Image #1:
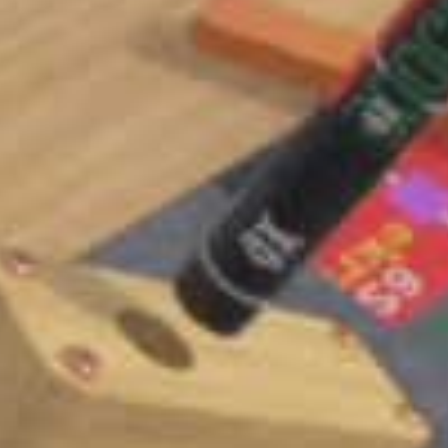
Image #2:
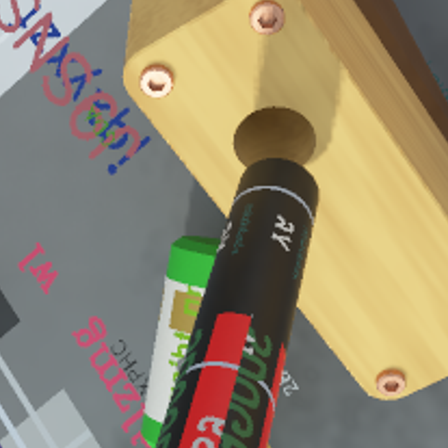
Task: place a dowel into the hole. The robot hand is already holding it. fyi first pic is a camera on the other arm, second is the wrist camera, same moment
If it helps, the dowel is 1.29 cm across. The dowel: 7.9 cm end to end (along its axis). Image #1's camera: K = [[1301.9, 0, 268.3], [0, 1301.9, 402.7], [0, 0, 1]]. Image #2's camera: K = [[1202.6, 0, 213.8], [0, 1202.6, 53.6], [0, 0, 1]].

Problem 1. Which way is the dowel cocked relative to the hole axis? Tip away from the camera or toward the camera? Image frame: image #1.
Away
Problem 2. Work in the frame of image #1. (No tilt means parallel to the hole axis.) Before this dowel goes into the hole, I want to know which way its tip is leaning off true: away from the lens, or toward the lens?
Away from the lens
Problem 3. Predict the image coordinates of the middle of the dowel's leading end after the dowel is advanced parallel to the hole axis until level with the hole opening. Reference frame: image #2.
x=275, y=159
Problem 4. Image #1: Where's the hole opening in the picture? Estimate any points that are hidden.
x=156, y=339
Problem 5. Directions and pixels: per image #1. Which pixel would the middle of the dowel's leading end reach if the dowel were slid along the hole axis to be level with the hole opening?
x=175, y=349
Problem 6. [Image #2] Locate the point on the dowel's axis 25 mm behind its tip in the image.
x=251, y=294
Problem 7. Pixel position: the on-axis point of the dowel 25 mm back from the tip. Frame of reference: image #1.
x=311, y=185
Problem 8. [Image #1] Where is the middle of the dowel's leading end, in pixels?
x=209, y=303
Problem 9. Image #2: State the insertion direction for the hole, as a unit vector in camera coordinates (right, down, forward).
[-0.01, -0.48, 0.88]
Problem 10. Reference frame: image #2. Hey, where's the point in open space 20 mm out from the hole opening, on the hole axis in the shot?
x=281, y=214
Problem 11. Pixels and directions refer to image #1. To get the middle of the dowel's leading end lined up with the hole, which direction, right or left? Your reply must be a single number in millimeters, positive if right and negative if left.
-3.2
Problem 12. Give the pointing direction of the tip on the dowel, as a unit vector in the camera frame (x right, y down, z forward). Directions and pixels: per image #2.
[0.20, -0.48, 0.86]
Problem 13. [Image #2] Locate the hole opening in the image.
x=274, y=142
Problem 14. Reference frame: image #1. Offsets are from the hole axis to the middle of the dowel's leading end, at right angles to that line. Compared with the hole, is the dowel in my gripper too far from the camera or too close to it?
It's too far from the camera.
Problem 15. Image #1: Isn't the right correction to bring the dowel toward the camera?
Yes
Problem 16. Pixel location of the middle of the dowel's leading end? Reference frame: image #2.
x=278, y=191
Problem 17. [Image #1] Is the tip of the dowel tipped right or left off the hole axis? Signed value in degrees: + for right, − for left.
-4
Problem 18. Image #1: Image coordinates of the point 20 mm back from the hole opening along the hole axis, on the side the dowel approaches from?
x=231, y=235
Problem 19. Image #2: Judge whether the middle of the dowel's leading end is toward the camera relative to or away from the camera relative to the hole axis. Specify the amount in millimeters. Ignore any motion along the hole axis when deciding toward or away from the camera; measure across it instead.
3.5 mm away
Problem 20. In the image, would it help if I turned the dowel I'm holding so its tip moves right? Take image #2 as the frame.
No
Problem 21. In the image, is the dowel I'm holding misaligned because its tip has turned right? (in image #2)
Yes
